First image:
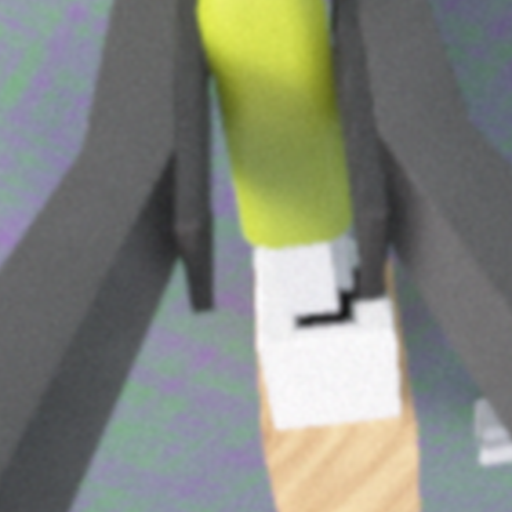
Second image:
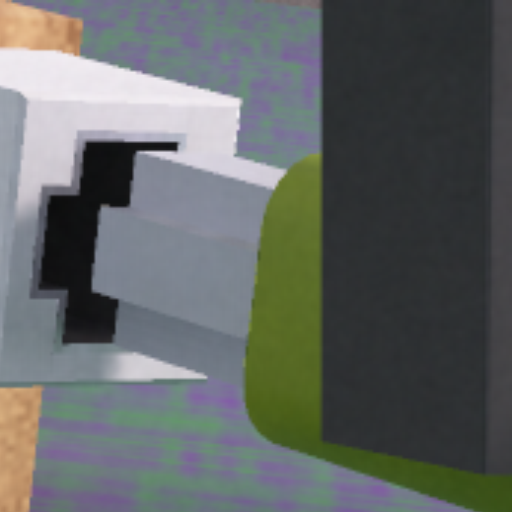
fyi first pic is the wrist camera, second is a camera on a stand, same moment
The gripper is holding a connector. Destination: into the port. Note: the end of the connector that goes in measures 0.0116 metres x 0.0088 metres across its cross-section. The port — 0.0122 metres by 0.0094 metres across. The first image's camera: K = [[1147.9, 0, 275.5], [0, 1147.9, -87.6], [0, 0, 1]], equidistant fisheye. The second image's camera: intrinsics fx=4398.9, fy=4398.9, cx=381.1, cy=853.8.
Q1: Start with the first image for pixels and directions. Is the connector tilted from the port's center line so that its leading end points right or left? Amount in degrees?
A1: right, 1°
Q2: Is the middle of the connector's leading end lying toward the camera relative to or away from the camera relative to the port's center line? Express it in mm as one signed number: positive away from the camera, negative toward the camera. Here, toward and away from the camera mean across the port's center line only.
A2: -0.1
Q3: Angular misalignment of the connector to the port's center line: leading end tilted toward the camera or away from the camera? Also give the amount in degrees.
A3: 0°
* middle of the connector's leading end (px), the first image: (308, 279)
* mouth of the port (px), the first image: (322, 288)
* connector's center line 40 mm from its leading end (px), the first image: (269, 36)
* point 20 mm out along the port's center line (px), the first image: (308, 181)
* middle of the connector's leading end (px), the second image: (164, 248)
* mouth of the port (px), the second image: (119, 243)
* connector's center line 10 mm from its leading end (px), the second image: (273, 280)
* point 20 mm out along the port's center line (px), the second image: (338, 309)
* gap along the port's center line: 2.3 mm
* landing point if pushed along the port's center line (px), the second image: (140, 240)
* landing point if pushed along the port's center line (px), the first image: (310, 291)
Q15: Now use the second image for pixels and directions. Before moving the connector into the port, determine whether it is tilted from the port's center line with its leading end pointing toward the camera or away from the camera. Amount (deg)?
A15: toward, 1°
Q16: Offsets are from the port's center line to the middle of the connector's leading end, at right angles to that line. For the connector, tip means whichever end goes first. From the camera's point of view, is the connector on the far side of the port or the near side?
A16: The far side
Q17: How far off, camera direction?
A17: 1.5 mm too far from the camera.
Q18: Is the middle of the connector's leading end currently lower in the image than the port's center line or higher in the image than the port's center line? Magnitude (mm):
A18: higher, 0.5 mm
